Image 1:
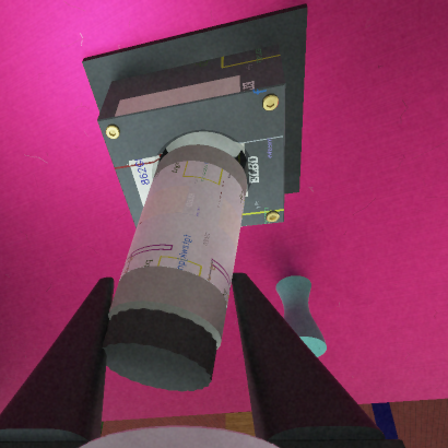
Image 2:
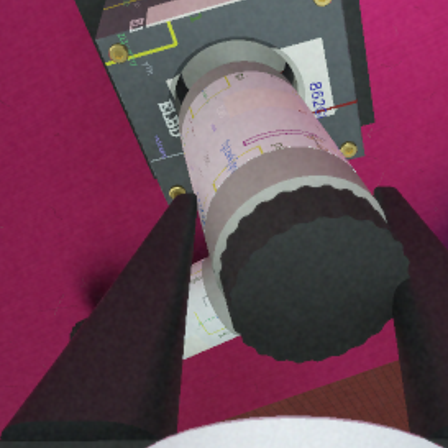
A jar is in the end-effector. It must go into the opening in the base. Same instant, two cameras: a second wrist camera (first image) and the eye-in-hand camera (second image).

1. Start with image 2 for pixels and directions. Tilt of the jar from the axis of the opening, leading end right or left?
Left
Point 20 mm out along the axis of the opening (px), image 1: (199, 205)
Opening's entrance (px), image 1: (201, 176)
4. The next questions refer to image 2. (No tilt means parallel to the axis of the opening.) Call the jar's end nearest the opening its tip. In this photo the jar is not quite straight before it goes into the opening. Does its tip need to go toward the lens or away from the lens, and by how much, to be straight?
Toward the lens, 6°
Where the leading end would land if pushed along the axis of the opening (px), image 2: (238, 109)
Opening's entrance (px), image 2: (237, 102)
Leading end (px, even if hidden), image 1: (200, 180)
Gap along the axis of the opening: 6.3 mm
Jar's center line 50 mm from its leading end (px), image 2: (275, 197)
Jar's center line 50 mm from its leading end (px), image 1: (178, 272)
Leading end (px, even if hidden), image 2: (239, 119)
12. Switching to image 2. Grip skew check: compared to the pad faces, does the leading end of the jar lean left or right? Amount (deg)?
Left, 13 degrees
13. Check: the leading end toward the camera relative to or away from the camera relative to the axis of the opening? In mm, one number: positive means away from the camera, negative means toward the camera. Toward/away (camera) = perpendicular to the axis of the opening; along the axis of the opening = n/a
2.7
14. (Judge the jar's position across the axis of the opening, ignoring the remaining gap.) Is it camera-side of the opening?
No.
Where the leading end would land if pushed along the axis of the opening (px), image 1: (201, 171)
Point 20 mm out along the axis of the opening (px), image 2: (241, 135)
